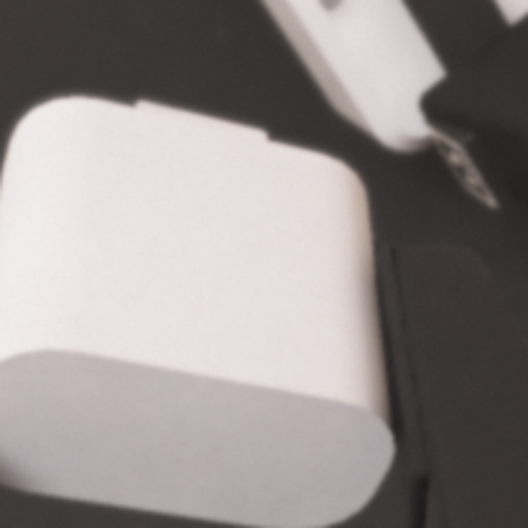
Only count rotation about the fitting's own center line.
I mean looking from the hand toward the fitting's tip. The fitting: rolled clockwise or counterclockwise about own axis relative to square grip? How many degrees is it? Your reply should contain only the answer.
clockwise, 19.3 deg
